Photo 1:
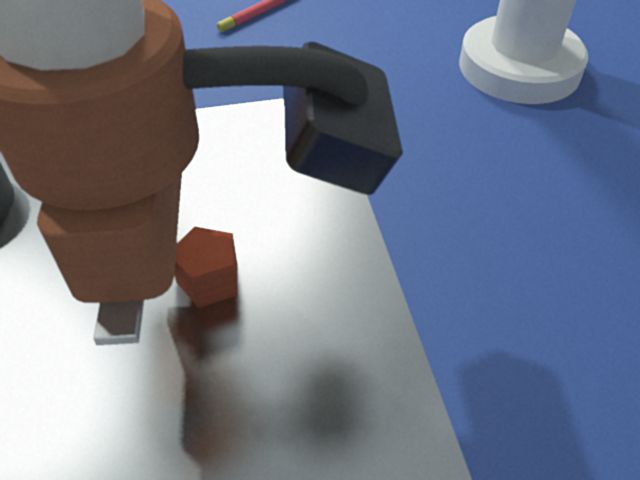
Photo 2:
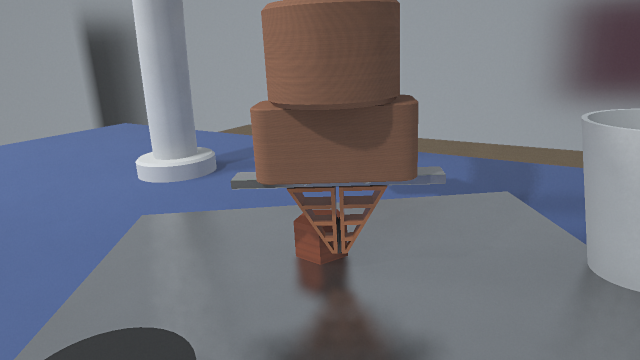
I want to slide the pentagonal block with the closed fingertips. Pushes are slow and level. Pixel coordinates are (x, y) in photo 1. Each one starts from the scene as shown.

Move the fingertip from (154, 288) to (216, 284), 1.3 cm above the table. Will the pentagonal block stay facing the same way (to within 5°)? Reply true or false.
false

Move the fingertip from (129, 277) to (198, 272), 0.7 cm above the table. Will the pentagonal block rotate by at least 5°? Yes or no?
No

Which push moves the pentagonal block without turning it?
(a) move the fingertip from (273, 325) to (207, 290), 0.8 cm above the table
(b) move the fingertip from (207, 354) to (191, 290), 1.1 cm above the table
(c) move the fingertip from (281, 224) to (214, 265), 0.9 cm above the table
(c)

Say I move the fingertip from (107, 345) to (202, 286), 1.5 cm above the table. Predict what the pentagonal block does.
It slides, and turns counterclockwise by about 20° (seen from above).

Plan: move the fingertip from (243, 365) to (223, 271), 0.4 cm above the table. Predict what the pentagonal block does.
It slides, and turns counterclockwise by about 60° (seen from above).

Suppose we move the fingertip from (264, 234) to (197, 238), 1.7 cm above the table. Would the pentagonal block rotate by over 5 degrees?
Yes

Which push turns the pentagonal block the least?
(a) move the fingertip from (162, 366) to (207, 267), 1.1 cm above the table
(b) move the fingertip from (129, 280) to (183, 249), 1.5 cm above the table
(a)

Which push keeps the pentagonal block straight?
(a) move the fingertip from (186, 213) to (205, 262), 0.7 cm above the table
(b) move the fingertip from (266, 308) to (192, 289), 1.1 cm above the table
(a)
